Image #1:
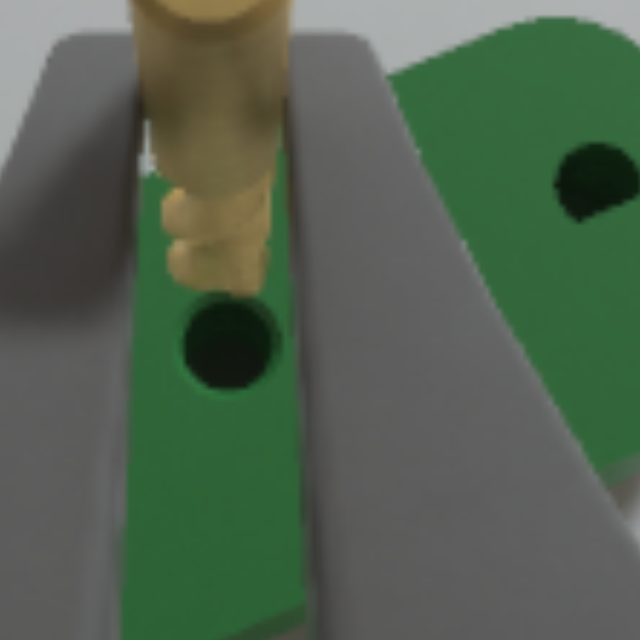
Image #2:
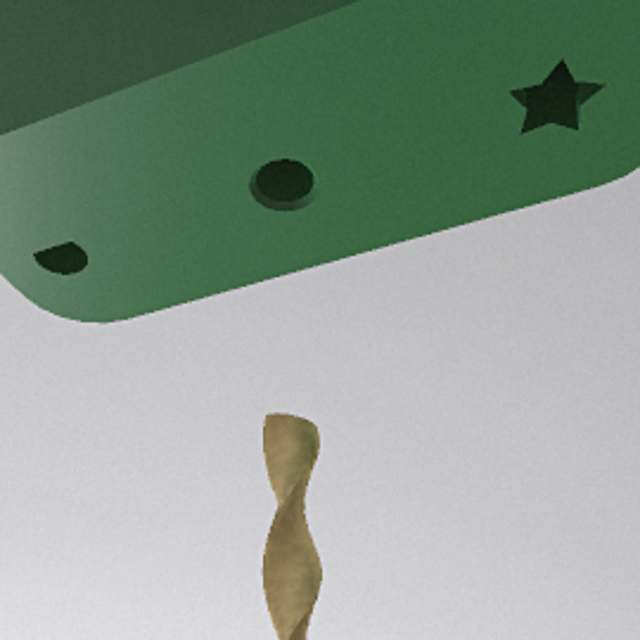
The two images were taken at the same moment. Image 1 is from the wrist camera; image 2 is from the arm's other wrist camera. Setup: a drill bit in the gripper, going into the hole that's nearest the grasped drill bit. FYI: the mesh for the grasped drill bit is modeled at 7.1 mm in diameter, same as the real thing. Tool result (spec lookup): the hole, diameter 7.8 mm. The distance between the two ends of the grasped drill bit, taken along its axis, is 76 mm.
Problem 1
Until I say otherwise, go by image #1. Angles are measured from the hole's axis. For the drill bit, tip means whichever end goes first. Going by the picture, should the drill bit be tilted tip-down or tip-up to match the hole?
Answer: tip-down

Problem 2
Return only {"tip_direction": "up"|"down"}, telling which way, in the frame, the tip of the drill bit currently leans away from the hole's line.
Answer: {"tip_direction": "up"}

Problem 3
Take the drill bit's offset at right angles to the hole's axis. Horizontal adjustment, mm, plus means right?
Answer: 0.8 mm

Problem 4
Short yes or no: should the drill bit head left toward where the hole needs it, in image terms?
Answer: No

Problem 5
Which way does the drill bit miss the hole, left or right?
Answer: left
